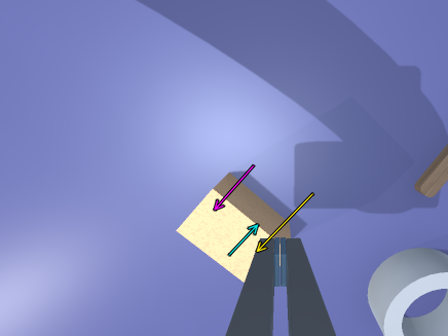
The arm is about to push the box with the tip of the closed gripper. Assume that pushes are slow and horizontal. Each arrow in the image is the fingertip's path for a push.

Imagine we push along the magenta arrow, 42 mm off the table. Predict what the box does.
It slides, and turns counterclockwise by about 35° (seen from above).
